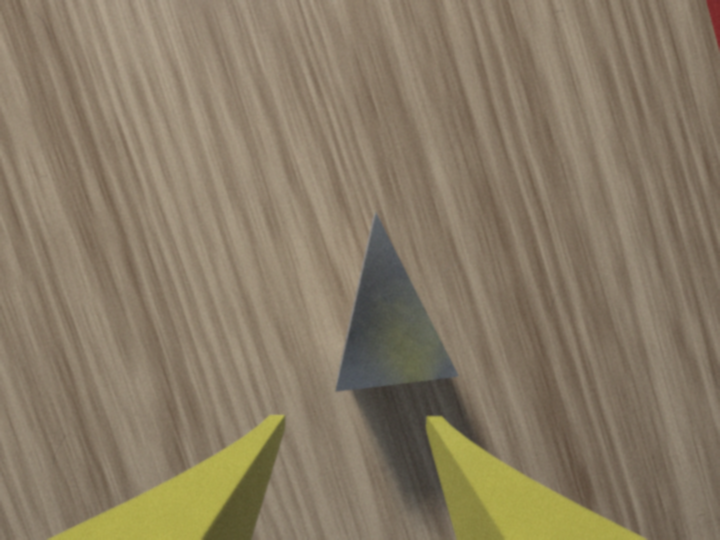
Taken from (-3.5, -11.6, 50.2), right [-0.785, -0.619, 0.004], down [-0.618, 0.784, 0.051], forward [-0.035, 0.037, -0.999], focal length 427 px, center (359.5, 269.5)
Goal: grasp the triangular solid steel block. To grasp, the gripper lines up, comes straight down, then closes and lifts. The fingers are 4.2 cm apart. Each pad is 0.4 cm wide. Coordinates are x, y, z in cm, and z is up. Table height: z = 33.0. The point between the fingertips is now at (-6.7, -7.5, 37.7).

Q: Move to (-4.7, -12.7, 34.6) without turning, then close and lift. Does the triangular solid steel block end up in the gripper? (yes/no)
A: yes

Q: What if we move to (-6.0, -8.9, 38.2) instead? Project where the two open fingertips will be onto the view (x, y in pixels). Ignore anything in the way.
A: (293, 376) and (441, 378)
